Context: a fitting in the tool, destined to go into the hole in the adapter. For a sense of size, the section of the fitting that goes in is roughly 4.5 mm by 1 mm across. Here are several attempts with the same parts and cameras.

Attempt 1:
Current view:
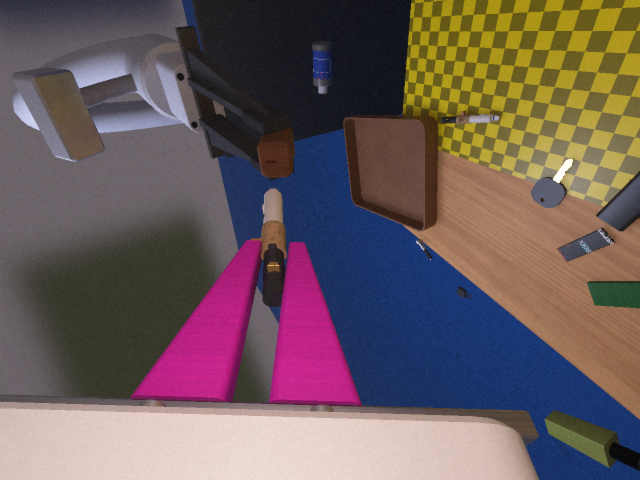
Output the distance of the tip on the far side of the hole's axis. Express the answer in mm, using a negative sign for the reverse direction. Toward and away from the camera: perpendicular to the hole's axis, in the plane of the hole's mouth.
6
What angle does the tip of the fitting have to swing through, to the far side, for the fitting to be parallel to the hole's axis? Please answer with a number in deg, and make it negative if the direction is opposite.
-3.7
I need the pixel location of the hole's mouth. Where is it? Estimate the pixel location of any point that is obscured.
(271, 162)
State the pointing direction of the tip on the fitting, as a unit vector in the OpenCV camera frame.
[-0.12, -0.63, 0.77]

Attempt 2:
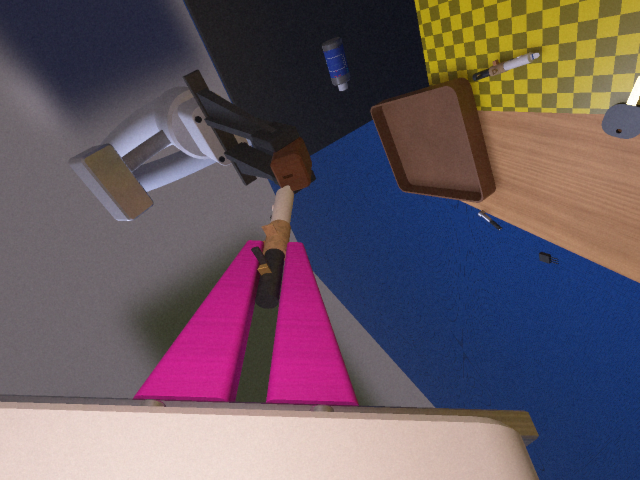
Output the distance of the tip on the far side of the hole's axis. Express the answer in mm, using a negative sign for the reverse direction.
0
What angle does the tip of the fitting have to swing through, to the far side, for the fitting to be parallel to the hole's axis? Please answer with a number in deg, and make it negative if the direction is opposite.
0.1
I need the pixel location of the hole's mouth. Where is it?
(287, 176)
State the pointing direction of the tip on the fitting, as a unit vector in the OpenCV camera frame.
[0.01, -0.66, 0.75]

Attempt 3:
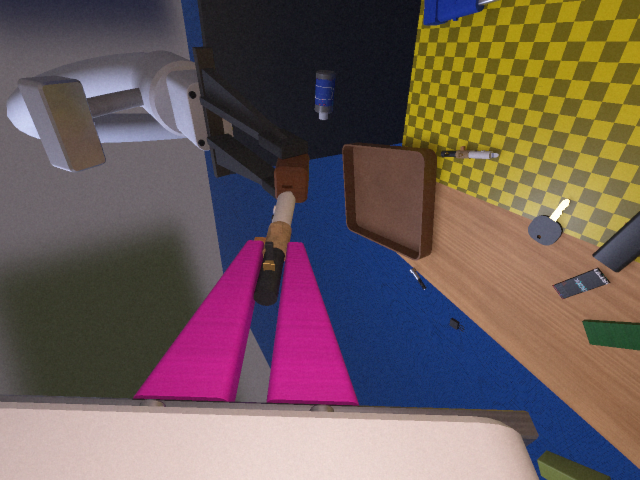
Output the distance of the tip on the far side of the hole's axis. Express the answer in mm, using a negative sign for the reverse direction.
1
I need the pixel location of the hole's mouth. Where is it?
(287, 187)
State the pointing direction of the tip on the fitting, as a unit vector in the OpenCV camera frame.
[0.03, -0.60, 0.80]

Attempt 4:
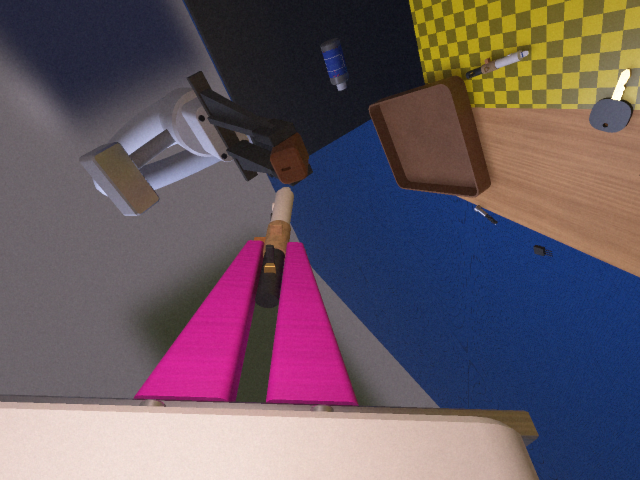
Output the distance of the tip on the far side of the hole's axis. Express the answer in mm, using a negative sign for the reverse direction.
-3
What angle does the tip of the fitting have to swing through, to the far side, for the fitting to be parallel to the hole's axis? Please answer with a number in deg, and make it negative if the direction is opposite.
-0.6
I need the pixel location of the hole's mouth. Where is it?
(286, 169)
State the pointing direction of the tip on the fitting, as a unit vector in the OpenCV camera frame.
[0.01, -0.65, 0.76]

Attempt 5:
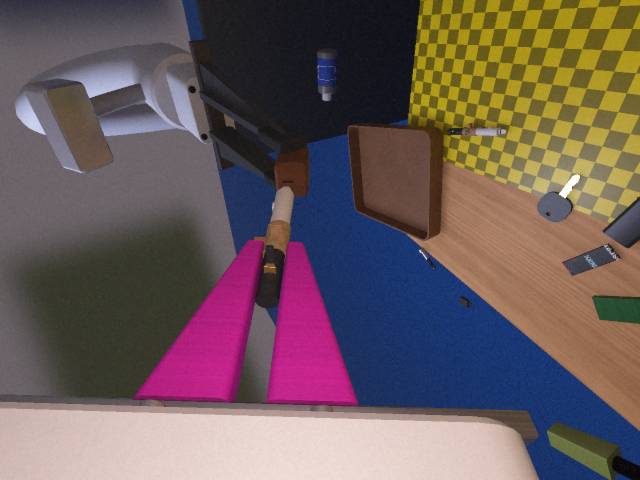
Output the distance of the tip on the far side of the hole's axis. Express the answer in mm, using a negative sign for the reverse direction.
-1
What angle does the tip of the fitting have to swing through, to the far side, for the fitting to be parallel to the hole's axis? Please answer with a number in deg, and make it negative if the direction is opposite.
0.0
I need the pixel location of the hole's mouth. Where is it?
(288, 182)
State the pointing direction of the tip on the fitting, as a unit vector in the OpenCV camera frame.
[0.01, -0.65, 0.76]

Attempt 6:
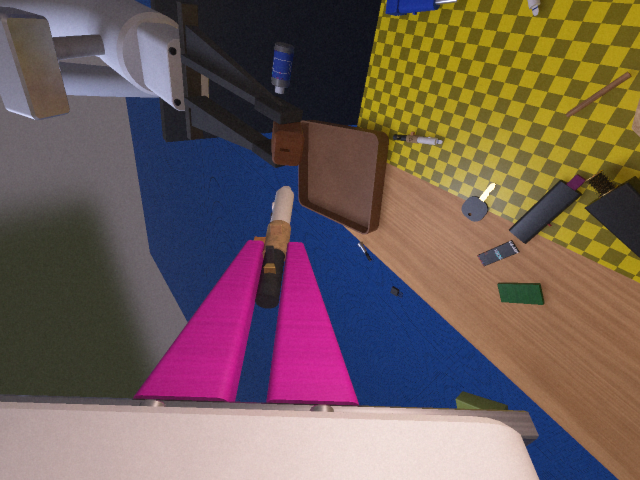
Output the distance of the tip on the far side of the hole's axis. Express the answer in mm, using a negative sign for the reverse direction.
4
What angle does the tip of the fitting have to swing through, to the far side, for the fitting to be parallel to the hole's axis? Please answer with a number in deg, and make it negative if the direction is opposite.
-0.2
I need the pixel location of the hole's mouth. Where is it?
(284, 150)
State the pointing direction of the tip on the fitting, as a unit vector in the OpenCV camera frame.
[0.01, -0.66, 0.76]

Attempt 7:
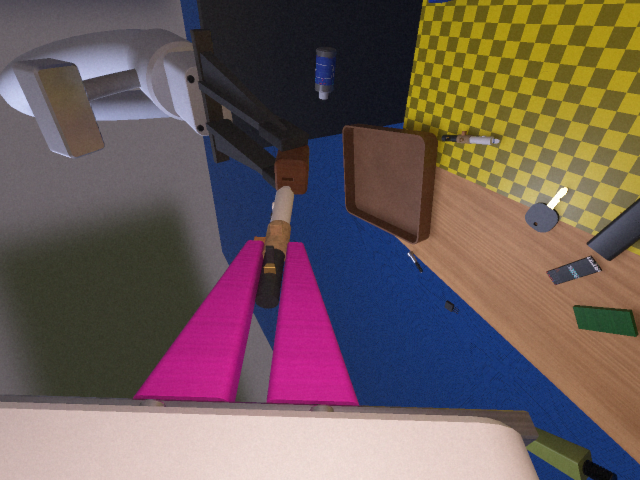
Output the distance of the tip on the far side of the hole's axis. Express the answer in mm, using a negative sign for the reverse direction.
0
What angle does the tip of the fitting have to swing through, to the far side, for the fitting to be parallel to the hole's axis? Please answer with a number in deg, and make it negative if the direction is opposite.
0.0
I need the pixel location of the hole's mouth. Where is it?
(287, 179)
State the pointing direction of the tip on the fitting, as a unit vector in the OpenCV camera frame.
[0.01, -0.66, 0.76]

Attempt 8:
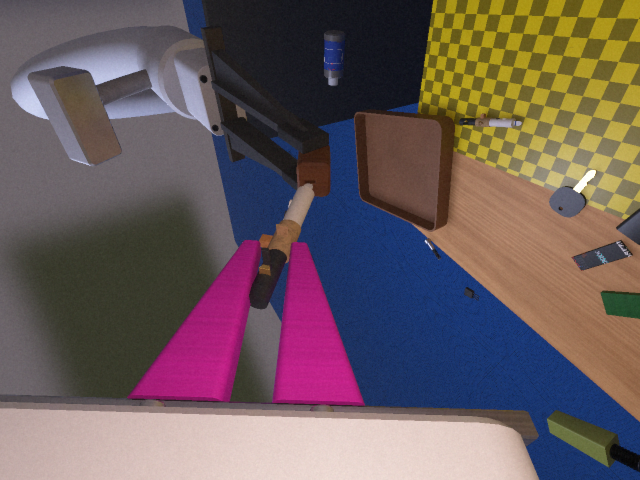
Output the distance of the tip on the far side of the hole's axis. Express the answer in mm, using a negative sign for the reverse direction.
-2
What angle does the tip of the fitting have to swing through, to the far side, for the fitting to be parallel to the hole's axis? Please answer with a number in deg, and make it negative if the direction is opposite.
0.9
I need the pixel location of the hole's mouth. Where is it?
(310, 182)
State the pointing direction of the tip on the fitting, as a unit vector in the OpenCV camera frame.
[0.23, -0.67, 0.70]
